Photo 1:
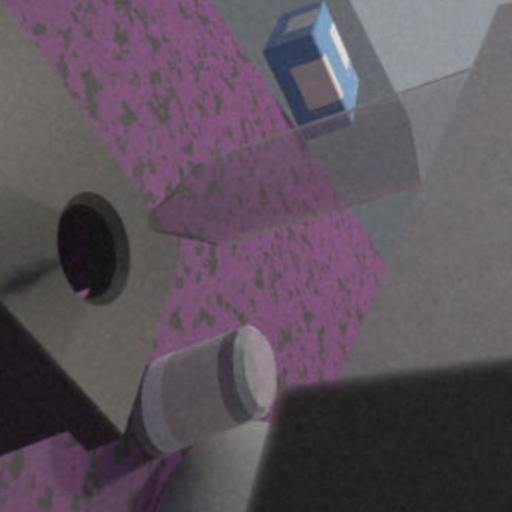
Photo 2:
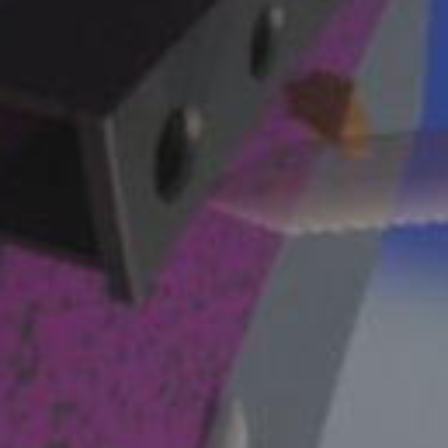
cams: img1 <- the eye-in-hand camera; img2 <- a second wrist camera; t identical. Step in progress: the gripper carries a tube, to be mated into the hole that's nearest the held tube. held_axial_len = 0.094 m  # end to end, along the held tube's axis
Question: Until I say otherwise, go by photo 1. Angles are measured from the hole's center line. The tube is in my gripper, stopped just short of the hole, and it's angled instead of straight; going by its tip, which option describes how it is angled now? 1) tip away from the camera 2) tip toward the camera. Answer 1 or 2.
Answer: 1

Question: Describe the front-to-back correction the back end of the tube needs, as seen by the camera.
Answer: Leaning away from the camera

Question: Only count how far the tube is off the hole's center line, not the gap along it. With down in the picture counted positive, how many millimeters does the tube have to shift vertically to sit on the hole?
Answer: 0.7 mm

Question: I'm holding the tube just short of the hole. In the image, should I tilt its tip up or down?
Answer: Down

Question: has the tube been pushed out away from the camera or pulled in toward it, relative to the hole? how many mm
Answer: pushed out away from the camera, 6.1 mm
